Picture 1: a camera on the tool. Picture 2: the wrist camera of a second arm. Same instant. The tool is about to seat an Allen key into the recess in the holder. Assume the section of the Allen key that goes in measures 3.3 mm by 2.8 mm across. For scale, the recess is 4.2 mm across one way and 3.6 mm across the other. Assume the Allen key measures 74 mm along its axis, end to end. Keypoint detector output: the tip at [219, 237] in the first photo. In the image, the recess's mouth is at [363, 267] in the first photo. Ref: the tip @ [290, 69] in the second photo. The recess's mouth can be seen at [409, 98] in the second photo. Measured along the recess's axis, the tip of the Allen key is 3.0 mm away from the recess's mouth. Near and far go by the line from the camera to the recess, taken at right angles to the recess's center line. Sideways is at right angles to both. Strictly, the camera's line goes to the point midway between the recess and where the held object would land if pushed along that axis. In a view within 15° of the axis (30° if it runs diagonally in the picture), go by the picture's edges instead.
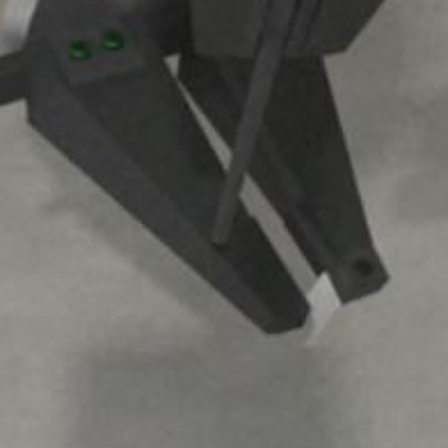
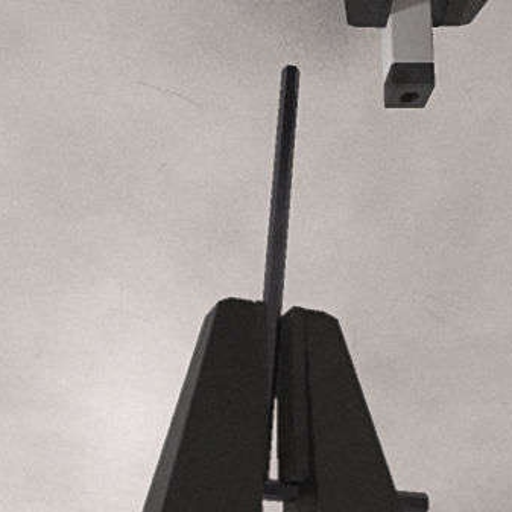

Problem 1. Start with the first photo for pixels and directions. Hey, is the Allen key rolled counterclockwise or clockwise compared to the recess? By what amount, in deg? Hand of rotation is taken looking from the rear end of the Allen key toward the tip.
Hard to tell from this view: somewhere between 6 degrees clockwise and 24 degrees counterclockwise. I'd look again from closer, or from another side.
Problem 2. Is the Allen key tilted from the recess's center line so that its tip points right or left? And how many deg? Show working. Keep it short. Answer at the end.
Tip at [219, 237]
50 mm back along its center line: [278, 17]
If it were straight, that would be at [317, 25]
The difference has a component of 37.5 px left
At about 7.65 px/mm, that's 37.5 / 7.65 = 4.9 mm
Its rear end leans asin(4.9 / 50) = 6° that way, so its tip points right
=> 6 degrees right
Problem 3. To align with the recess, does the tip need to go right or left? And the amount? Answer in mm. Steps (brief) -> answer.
Tip at [219, 237], recess at [363, 267]
Gap along the axis ≈ 3.0 mm
Pushed straight in, it lands at [215, 246]
Its miss has a component of 136.9 px left
Scale that way ≈ 5.44 px/mm
Offset = 136.9 / 5.44 = 25.2 mm
=> 25.2 mm right
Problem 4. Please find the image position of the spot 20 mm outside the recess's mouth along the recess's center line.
[412, 204]
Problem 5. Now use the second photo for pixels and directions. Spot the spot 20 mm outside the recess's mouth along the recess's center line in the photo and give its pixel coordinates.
[413, 193]
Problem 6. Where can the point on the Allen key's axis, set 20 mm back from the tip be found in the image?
[282, 172]
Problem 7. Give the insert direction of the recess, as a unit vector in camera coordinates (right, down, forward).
[0.00, -0.99, 0.16]
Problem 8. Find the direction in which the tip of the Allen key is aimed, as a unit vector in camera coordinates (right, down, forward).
[0.09, -0.97, 0.22]
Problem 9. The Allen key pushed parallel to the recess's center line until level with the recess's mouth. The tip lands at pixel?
[290, 54]
